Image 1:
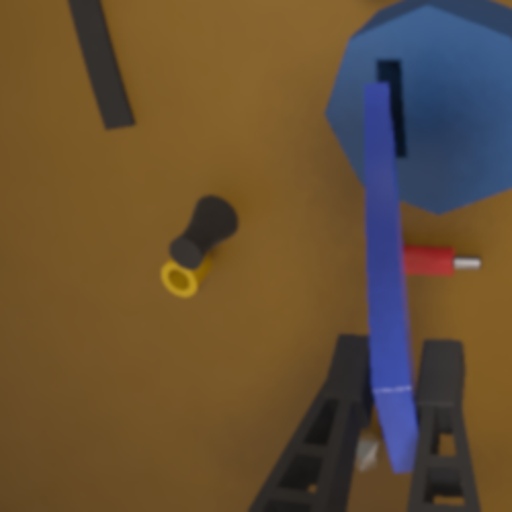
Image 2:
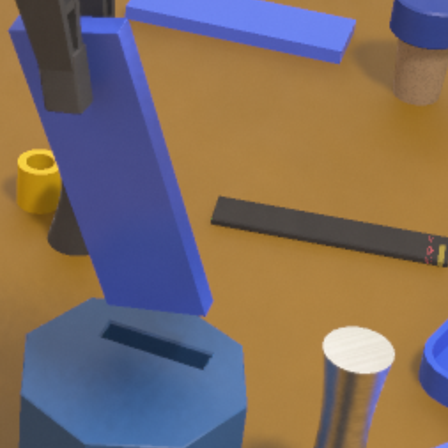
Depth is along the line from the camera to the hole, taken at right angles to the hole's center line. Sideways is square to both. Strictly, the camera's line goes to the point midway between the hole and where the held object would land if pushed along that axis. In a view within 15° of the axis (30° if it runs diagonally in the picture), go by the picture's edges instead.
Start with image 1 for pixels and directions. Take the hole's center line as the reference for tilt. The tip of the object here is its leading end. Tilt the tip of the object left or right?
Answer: Right

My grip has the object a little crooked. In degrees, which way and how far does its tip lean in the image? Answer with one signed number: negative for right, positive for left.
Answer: 17.3°

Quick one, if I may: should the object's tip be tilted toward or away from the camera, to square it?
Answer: Away

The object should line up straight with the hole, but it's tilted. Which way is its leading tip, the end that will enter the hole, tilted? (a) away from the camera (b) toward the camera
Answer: b

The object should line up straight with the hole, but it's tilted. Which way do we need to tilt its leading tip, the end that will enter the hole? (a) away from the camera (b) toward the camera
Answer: a
